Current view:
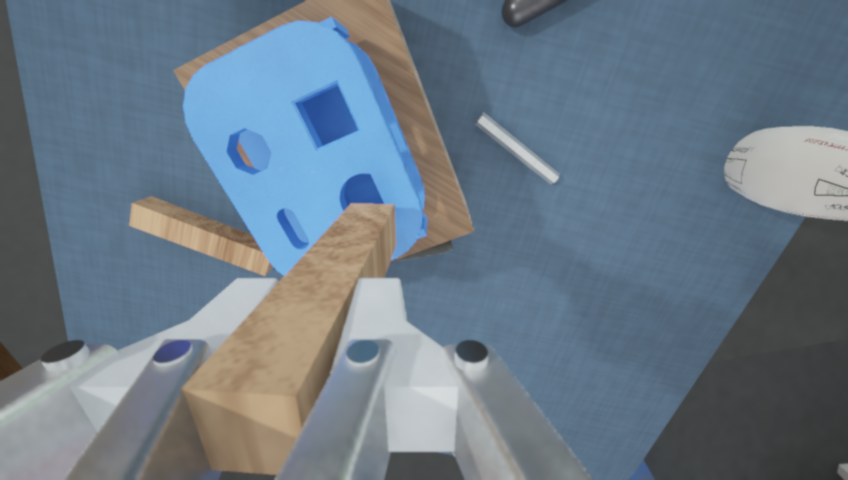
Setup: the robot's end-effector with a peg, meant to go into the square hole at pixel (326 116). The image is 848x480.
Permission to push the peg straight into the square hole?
No. Tilt the peg's tail end 2.4° to the right, pivoting on its tip. Twist it 22.2° anticlockwise, as seen from its tail end. Shift the peg 14.9 mm to the left and 34.5 mm toward the top of the picture. Then push it straight in.
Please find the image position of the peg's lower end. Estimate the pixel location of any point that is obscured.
(374, 224)
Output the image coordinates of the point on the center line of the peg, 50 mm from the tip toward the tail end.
(326, 305)
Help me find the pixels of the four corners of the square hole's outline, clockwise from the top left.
(293, 102), (336, 82), (358, 130), (316, 148)
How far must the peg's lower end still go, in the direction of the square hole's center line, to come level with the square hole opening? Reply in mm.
6.7 mm
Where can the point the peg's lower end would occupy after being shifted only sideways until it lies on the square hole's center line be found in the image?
(320, 118)
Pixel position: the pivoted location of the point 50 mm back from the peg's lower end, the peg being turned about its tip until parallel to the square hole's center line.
(335, 303)
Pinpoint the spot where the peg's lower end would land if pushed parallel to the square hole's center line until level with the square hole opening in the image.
(377, 218)
